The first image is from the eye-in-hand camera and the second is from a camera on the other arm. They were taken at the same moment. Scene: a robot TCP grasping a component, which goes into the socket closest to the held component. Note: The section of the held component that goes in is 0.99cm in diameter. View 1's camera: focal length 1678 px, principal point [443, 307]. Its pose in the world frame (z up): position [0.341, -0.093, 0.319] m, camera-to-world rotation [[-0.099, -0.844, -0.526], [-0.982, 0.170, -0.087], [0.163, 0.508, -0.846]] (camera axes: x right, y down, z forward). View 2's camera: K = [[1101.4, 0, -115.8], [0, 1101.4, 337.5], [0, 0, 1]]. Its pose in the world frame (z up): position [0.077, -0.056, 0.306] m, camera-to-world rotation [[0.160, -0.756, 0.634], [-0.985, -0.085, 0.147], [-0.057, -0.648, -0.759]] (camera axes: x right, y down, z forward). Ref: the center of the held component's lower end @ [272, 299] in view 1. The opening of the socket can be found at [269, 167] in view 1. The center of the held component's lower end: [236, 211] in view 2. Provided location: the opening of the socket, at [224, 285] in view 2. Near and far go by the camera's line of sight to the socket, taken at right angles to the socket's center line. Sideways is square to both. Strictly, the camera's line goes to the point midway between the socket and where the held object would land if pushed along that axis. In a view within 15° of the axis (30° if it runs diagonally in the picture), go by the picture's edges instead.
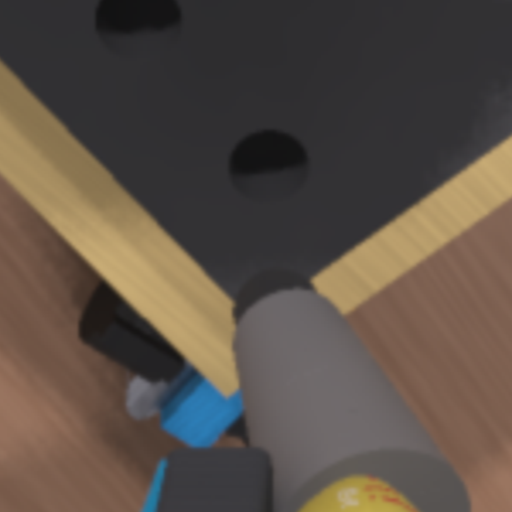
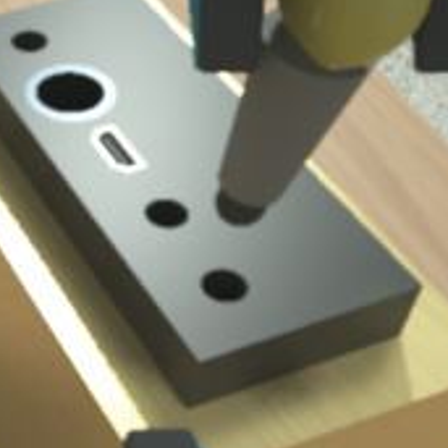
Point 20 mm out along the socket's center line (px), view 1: [282, 243]
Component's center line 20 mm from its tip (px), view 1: [315, 399]
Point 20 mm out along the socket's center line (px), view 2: [241, 217]
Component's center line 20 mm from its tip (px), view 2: [272, 136]
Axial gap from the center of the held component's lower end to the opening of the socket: 2.52 cm
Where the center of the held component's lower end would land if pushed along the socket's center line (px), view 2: [214, 298]
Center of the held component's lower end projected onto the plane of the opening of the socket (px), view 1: [257, 198]
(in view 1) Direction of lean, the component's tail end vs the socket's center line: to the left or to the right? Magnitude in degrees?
8 deg right
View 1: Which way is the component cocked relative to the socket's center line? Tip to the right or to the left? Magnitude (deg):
8 deg left
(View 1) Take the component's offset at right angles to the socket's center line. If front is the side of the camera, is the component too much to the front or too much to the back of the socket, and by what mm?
Too much to the back, 4.0 mm.
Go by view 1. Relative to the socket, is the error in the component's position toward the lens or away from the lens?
Away from the lens
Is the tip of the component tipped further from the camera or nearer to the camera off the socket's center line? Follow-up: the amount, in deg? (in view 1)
3 deg nearer
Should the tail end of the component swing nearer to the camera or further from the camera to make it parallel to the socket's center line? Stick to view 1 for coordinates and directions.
Nearer
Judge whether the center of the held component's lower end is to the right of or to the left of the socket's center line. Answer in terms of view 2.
Left
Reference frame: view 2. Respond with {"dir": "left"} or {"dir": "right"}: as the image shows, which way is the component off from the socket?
{"dir": "left"}
